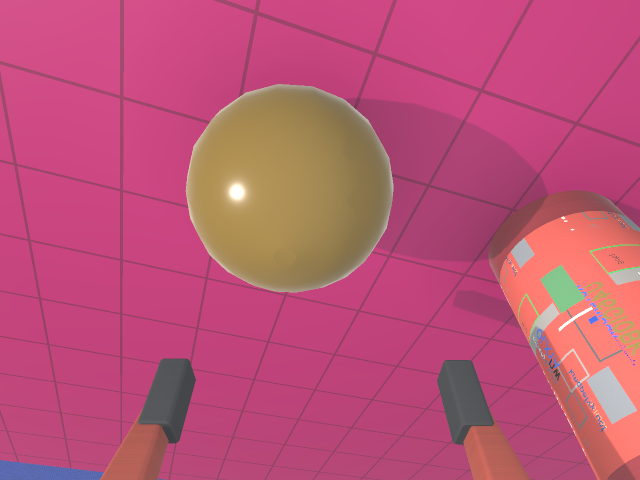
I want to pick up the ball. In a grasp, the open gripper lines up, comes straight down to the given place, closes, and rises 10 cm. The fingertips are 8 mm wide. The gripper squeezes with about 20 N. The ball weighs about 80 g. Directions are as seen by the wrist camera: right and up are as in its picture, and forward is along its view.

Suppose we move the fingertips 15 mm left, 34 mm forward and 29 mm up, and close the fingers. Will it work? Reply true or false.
false

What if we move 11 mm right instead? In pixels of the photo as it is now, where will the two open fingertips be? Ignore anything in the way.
(233, 369) and (479, 370)

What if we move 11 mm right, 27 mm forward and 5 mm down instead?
(248, 358) and (447, 359)

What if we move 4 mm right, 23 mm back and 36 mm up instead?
(178, 246) and (486, 248)
